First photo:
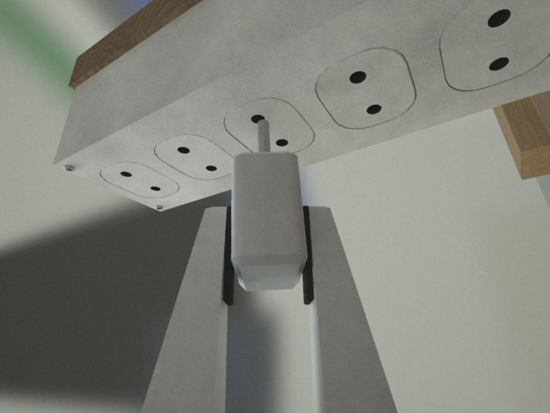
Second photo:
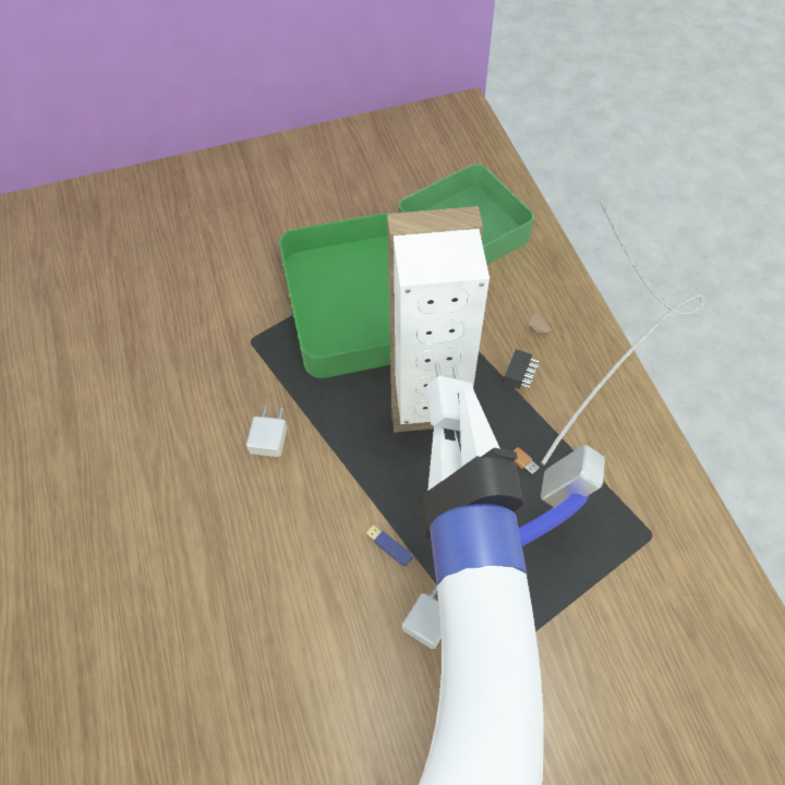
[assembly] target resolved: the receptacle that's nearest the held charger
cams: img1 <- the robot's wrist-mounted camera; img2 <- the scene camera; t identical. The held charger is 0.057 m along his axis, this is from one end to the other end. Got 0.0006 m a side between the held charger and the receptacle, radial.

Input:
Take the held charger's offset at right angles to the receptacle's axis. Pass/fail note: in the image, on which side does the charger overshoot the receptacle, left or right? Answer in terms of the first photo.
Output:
Left
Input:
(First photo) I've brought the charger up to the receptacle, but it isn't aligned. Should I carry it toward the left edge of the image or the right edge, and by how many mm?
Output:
The right edge, 3 mm
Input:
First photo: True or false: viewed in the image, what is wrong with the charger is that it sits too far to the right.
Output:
False
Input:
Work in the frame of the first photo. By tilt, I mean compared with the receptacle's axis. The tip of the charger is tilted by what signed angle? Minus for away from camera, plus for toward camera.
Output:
-2°
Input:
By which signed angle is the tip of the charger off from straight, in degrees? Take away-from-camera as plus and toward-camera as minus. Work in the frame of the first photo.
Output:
+2°
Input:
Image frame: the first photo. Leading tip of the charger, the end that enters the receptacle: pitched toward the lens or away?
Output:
Away
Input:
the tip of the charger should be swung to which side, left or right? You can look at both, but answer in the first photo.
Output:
right
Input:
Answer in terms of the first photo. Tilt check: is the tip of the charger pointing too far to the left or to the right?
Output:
left
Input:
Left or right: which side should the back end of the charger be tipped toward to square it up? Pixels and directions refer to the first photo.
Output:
Left
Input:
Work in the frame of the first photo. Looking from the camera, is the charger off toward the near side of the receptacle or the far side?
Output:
Near side
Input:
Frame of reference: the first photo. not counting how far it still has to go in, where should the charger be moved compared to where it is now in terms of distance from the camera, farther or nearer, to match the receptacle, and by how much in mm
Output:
farther, 5 mm
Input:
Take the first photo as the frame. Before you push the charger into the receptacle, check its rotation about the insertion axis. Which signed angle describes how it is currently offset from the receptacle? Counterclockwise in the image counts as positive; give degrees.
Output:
-32°
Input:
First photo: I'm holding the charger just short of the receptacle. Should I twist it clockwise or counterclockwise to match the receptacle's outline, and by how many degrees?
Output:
Counterclockwise, 32 degrees.
